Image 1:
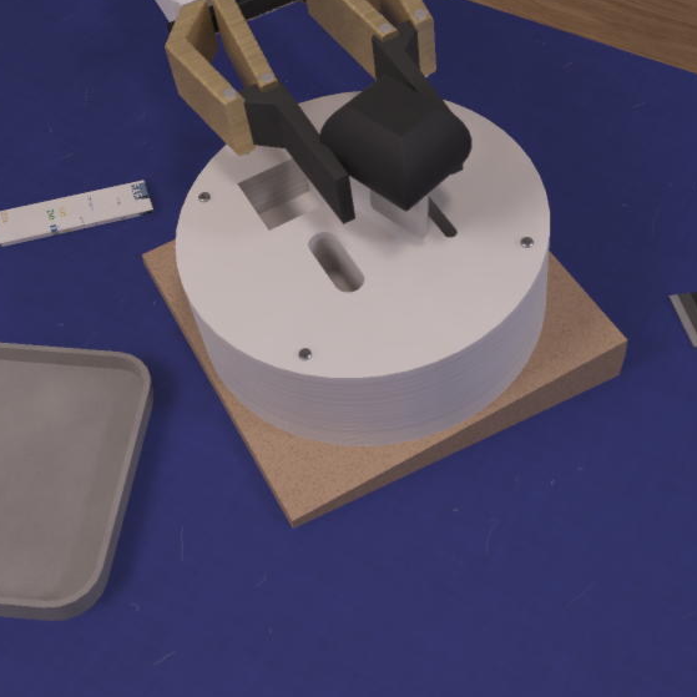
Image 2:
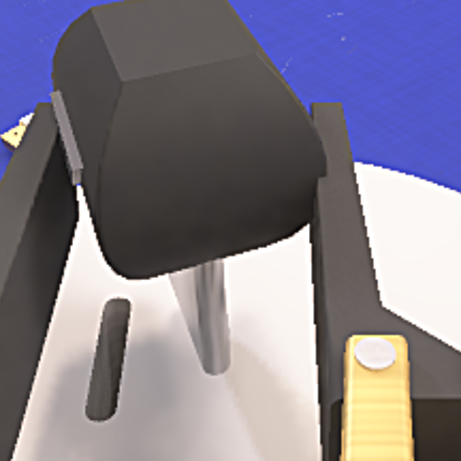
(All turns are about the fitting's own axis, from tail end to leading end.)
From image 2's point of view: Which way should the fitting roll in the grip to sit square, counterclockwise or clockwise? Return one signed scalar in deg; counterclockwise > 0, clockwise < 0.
-20

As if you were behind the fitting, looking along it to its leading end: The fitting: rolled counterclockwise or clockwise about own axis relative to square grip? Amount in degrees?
20 deg counterclockwise
